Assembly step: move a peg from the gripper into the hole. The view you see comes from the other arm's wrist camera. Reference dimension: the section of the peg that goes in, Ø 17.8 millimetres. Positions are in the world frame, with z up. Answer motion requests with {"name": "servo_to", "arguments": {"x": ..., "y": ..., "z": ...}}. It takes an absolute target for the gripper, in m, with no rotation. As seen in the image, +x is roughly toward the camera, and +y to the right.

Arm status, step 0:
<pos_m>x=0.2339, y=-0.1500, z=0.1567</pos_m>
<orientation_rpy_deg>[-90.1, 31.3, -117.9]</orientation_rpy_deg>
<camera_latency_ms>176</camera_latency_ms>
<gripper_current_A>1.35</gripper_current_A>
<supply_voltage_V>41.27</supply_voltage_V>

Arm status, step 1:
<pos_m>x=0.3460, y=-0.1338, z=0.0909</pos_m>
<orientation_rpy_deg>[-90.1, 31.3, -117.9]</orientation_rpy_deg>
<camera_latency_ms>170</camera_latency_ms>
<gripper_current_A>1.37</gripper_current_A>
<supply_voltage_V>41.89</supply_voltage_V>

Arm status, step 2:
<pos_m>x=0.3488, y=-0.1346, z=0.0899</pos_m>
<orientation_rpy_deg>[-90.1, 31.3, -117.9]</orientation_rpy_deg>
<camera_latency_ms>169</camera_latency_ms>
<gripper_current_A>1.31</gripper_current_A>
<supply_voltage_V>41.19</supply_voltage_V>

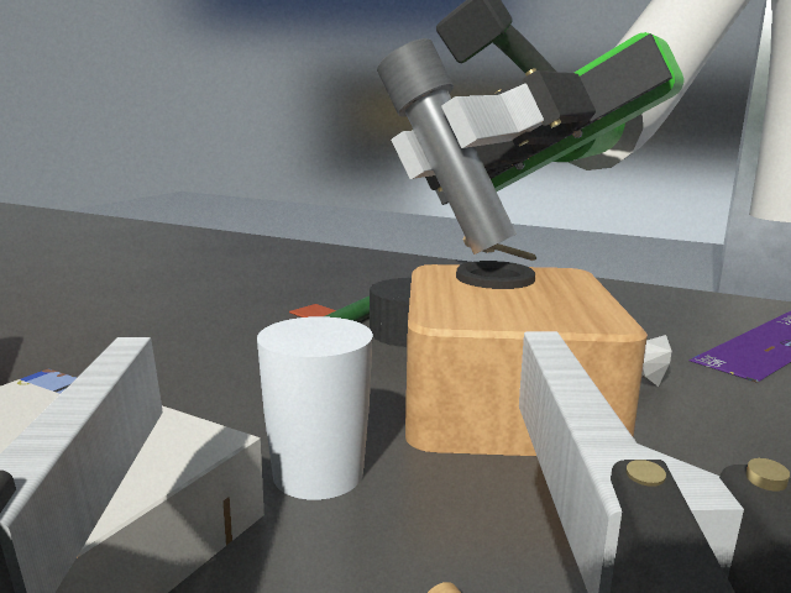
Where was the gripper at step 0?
x=0.2339, y=-0.1500, z=0.1567
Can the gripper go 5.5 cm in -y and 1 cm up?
{"name": "servo_to", "arguments": {"x": 0.3488, "y": -0.1896, "z": 0.0999}}
